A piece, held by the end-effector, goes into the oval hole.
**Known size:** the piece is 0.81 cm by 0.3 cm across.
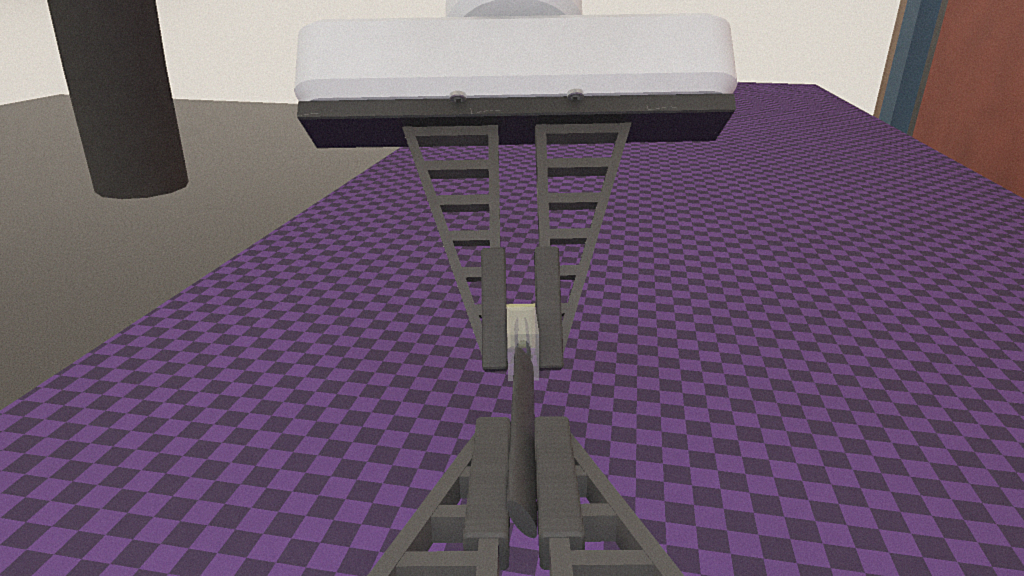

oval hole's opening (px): (523, 357)
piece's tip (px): (524, 359)
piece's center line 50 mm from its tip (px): (522, 462)
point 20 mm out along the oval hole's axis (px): (526, 393)
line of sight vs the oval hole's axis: 24°
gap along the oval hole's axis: 1.6 mm
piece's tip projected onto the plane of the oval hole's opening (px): (523, 357)
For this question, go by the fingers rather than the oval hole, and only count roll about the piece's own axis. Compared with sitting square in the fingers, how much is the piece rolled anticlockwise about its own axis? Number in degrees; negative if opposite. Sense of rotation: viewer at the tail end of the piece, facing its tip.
31
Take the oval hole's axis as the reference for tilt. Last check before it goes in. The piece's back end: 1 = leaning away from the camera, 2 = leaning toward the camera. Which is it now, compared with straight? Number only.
2
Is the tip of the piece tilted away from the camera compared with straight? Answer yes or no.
yes
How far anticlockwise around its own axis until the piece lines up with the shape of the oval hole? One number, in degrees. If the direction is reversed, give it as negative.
-31
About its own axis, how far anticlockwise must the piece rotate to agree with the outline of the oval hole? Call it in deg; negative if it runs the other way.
-31
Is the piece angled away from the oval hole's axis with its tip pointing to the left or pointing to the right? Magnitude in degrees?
right, 2°
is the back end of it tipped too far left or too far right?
left
